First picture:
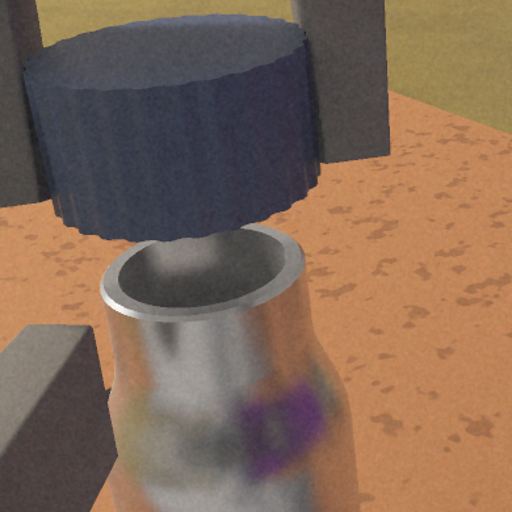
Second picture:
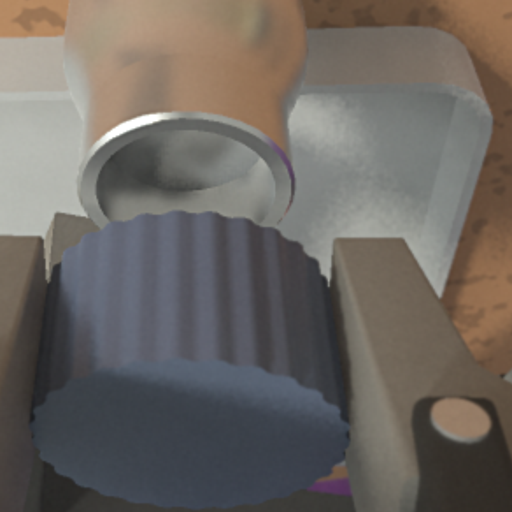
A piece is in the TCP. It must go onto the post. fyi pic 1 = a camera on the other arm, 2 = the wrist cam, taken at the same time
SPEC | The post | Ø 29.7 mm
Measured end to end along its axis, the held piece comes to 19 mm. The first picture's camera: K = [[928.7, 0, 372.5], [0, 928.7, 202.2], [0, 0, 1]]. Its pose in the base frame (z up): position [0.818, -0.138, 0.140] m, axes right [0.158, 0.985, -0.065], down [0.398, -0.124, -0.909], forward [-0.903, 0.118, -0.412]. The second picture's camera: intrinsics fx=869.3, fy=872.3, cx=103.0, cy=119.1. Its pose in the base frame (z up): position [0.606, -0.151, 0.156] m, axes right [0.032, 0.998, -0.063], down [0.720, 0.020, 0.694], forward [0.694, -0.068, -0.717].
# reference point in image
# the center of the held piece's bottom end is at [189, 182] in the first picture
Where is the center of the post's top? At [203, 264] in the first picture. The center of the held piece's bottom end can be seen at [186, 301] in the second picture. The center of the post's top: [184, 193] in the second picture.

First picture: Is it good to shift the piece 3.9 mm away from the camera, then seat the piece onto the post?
Yes. It's already straight, so go ahead.
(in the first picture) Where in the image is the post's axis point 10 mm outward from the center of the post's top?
[193, 202]
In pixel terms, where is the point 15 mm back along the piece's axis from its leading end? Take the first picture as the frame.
[172, 75]
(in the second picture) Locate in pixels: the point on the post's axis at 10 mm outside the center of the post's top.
[185, 253]
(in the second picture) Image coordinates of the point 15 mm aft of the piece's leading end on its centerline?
[187, 411]
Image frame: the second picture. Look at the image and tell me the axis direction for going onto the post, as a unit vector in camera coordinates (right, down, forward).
[0.06, -0.69, 0.72]
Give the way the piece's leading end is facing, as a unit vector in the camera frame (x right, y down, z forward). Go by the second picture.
[0.06, -0.69, 0.72]
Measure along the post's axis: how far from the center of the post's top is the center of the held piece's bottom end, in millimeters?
14.6 mm
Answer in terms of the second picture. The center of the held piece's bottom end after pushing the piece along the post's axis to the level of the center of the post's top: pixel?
[185, 212]
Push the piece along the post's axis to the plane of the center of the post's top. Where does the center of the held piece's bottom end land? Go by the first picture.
[205, 276]
